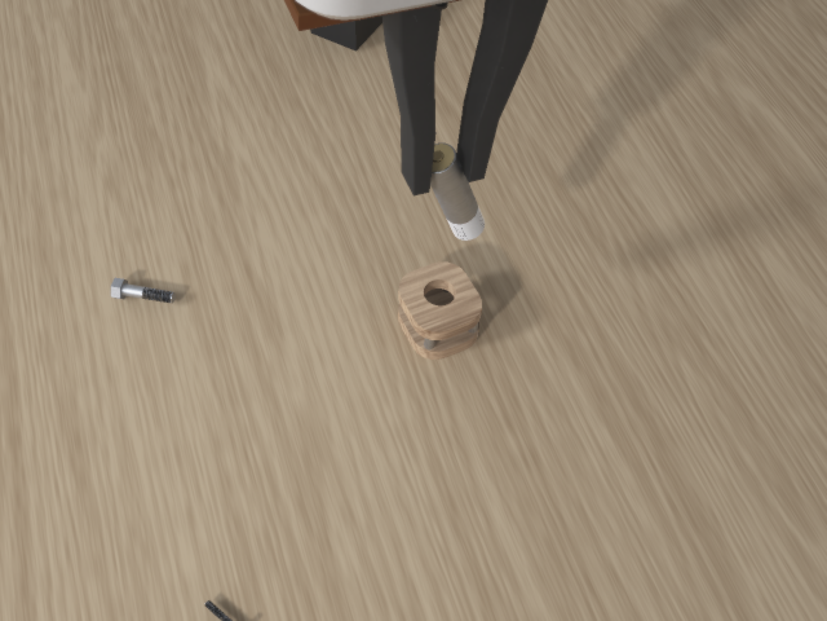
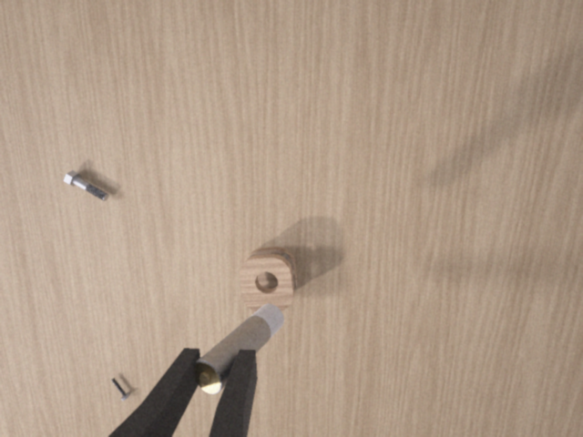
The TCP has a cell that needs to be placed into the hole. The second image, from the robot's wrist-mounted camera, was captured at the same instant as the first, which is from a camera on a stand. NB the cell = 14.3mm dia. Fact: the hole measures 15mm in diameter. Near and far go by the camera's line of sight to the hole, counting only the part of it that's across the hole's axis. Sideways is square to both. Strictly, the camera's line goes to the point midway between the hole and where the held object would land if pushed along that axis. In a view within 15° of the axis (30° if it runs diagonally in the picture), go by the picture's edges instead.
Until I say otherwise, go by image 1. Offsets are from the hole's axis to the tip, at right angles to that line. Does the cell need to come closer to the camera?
Yes.
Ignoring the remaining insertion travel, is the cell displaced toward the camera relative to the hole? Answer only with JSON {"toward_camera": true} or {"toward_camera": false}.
{"toward_camera": false}
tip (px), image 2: (272, 316)
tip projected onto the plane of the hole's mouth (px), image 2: (284, 282)
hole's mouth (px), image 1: (439, 292)
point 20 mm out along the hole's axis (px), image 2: (259, 297)
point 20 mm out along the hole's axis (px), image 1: (442, 265)
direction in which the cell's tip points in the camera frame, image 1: [0.29, 0.45, 0.84]
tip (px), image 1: (468, 226)
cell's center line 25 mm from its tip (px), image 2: (244, 342)
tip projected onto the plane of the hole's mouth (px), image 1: (461, 285)
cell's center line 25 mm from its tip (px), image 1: (454, 193)
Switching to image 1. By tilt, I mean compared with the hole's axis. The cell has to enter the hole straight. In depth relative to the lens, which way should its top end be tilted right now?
Away from the lens
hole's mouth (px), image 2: (266, 282)
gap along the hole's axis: 41.7 mm
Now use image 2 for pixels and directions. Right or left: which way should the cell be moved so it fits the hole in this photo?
left
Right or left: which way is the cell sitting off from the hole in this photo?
right
